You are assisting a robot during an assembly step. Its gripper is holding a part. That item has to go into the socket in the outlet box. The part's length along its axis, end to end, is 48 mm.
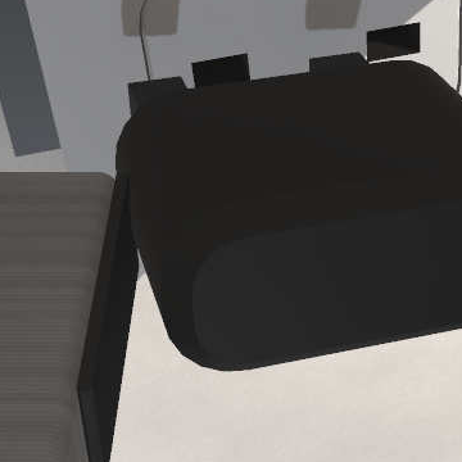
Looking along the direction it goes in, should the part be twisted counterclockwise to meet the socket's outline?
Yes.

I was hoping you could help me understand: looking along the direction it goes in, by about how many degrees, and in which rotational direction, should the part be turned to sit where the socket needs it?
5.3° counterclockwise

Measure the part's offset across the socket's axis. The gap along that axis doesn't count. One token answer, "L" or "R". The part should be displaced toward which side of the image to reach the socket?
R

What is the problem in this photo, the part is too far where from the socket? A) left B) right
A

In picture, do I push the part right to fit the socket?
Yes

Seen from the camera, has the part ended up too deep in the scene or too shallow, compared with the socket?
Too shallow

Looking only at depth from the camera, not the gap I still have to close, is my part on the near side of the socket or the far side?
It's on the near side.

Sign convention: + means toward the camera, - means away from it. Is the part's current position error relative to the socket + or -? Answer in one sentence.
The error is +.

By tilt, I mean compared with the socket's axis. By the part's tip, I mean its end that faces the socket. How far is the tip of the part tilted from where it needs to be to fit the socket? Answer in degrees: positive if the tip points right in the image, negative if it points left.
-7.4°

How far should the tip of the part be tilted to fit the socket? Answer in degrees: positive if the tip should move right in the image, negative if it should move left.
+7.4°

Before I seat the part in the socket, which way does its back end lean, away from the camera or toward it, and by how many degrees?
Toward the camera, by 11.7 degrees.

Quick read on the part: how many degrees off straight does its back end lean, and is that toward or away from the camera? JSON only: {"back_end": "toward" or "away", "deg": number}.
{"back_end": "toward", "deg": 11.7}

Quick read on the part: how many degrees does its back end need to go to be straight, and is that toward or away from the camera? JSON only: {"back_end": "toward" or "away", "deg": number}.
{"back_end": "away", "deg": 11.7}
